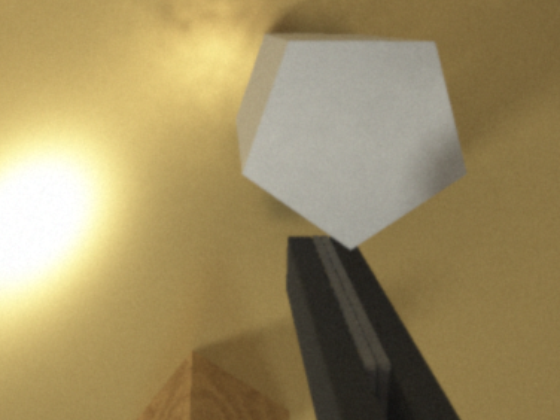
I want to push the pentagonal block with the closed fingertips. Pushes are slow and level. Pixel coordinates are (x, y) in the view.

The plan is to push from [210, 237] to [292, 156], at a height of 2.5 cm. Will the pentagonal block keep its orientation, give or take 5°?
Yes.
